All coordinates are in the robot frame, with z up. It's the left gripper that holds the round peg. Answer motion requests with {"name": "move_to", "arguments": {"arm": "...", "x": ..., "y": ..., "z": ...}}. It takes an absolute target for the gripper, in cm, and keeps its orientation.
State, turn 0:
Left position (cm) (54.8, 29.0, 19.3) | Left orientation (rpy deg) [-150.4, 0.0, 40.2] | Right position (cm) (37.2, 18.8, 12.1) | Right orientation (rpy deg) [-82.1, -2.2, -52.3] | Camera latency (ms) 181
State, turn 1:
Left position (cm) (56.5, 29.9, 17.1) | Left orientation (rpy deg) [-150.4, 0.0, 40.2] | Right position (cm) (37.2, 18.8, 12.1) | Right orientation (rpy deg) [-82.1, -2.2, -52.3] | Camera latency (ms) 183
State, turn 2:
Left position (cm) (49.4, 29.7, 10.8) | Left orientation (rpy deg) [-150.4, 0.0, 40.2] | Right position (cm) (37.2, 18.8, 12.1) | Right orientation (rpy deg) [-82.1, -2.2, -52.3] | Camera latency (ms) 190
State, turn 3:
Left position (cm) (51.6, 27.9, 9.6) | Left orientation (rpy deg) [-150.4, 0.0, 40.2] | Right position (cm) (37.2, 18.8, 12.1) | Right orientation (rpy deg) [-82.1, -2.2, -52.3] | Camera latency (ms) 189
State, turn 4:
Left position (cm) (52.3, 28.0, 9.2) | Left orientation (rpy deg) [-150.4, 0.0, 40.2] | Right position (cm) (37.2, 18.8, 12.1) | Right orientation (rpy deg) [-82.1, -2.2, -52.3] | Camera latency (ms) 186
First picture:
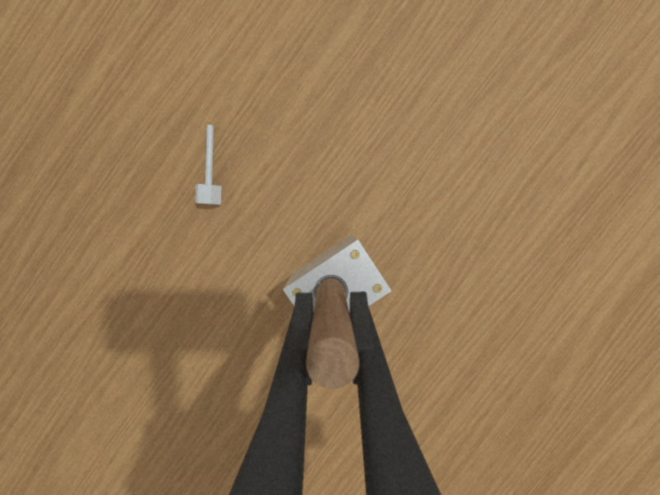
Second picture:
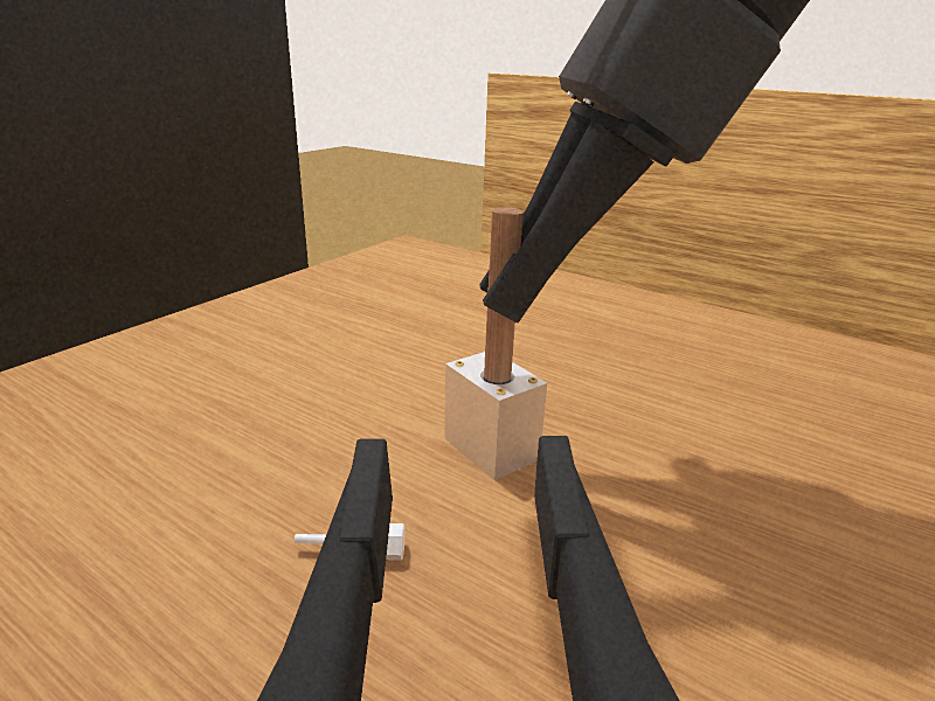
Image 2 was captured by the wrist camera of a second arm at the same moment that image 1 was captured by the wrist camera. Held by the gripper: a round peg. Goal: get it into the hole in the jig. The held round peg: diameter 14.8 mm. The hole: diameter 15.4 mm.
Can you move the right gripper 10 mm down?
{"name": "move_to", "arguments": {"arm": "right", "x": 37.2, "y": 18.8, "z": 11.1}}
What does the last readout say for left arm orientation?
[-150.4, 0.0, 40.2]
